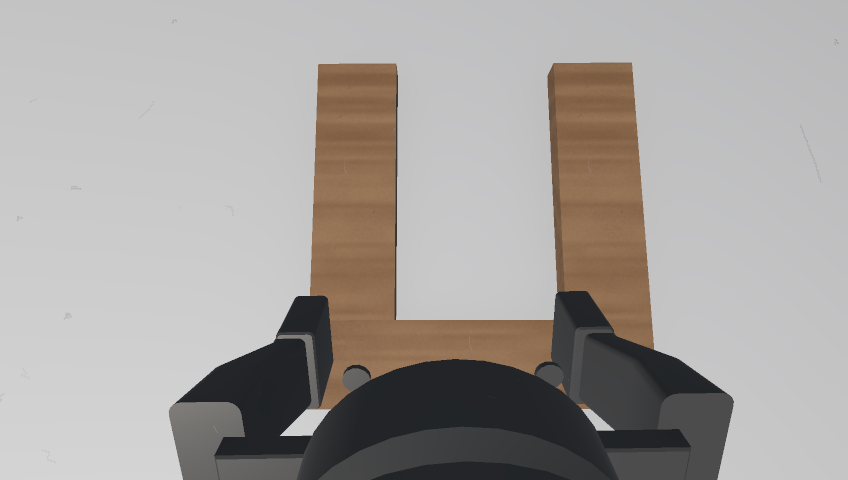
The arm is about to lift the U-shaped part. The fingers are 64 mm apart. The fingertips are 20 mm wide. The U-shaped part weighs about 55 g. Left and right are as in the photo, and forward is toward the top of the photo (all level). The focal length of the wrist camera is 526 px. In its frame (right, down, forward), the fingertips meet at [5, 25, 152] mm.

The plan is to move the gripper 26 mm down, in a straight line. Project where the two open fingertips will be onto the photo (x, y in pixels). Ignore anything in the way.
[344, 330] and [534, 327]

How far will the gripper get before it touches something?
About 22 mm
